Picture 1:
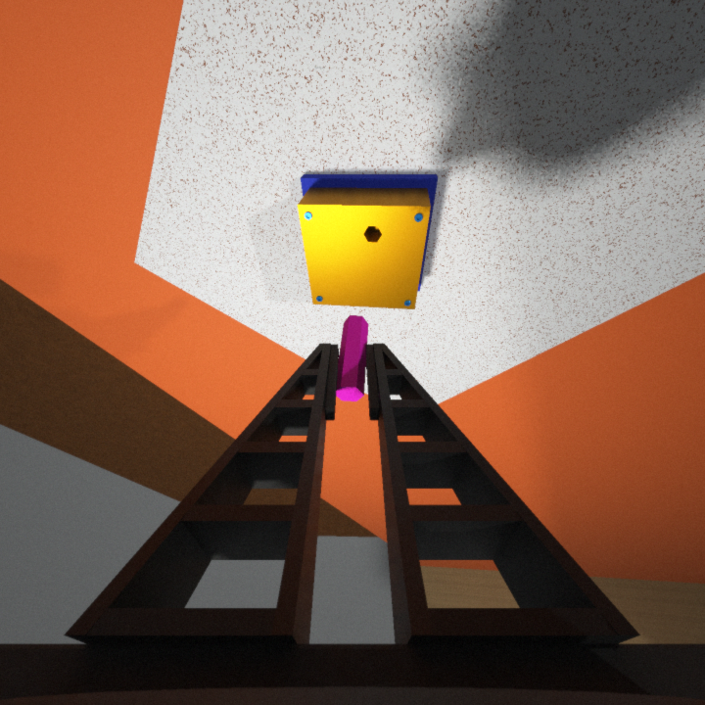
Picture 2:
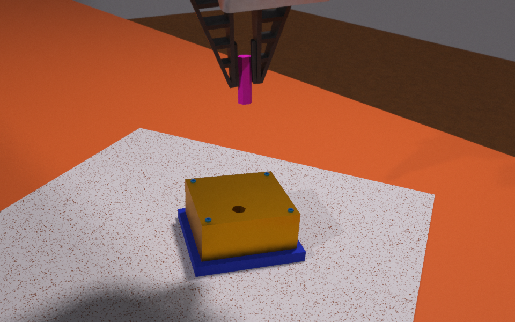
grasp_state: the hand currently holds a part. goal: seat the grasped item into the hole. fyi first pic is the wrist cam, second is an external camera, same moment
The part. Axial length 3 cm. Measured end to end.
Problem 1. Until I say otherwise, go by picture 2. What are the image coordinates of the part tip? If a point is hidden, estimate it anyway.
(245, 102)
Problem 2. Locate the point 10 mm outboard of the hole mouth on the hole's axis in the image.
(239, 197)
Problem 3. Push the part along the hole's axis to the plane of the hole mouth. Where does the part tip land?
(239, 211)
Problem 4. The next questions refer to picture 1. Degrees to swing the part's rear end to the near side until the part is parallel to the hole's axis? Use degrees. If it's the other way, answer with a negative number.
4
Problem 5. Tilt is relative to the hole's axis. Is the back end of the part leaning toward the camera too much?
No
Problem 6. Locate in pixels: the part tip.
(356, 323)
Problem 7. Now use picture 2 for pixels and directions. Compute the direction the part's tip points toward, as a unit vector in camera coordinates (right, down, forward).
[0.01, 0.92, 0.39]
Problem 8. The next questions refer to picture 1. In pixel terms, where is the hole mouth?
(372, 234)
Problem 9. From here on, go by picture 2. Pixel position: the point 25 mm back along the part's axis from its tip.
(244, 63)
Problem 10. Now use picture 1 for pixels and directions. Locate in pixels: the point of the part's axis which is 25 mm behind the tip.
(350, 380)
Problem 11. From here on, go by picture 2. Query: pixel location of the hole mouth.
(238, 209)
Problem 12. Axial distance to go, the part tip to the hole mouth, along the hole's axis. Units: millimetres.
81.6 mm
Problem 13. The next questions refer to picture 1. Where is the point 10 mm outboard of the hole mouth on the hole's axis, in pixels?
(371, 242)
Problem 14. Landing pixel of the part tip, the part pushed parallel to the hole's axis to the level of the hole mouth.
(372, 229)
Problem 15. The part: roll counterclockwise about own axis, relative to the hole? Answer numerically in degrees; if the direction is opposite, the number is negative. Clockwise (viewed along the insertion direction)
-1
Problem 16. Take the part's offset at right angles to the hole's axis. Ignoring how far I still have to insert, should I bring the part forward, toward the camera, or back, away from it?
I should bring it back.
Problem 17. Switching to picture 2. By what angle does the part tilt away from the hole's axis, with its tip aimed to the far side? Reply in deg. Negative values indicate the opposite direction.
-3
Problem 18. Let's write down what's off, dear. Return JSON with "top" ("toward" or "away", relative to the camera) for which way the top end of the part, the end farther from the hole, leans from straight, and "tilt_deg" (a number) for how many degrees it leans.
{"top": "away", "tilt_deg": 3}
